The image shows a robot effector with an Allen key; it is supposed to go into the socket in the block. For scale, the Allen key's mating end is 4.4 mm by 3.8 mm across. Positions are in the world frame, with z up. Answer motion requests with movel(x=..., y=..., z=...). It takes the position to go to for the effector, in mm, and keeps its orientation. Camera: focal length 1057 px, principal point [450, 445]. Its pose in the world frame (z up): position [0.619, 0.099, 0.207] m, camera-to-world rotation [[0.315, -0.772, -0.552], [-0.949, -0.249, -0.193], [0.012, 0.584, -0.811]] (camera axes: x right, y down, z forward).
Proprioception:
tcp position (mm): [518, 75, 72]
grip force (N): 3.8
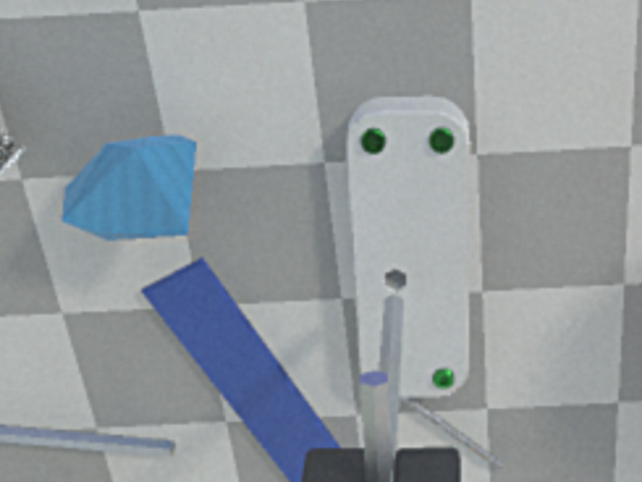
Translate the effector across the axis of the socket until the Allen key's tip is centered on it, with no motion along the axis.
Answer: movel(x=518, y=75, z=72)
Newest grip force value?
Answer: 3.8 N
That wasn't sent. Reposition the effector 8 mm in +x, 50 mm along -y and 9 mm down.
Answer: movel(x=526, y=25, z=63)
